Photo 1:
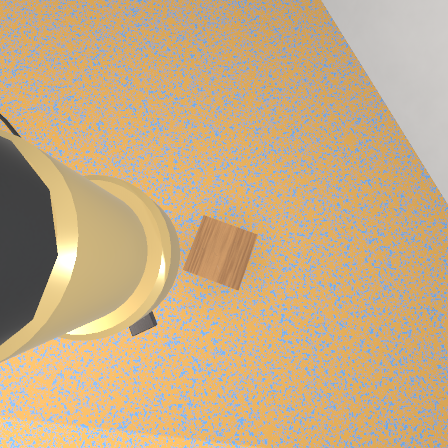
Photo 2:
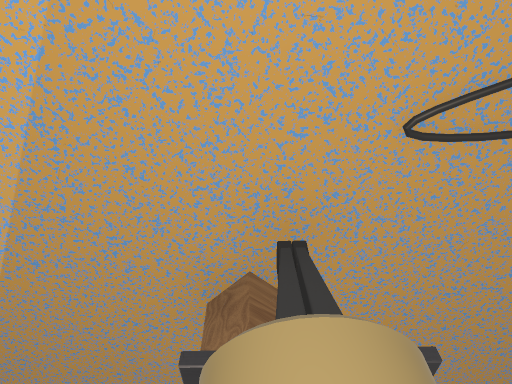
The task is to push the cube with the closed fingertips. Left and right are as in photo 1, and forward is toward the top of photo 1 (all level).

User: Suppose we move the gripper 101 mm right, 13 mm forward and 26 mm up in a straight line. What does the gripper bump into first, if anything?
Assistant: The cube
